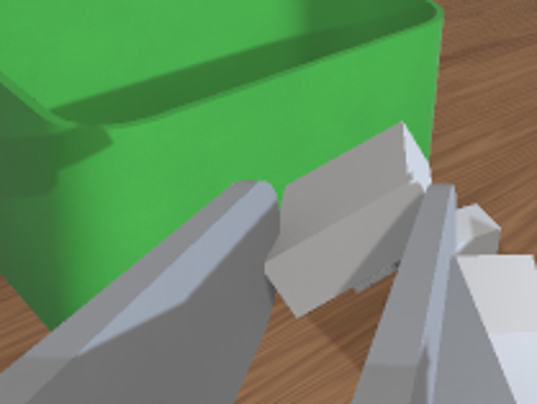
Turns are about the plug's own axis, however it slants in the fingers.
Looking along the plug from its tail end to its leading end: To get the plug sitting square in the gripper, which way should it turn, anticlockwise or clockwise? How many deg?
clockwise, 28°
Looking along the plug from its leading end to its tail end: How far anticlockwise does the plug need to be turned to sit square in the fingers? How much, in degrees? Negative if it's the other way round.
28
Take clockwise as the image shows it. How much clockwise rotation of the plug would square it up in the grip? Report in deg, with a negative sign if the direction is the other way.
28
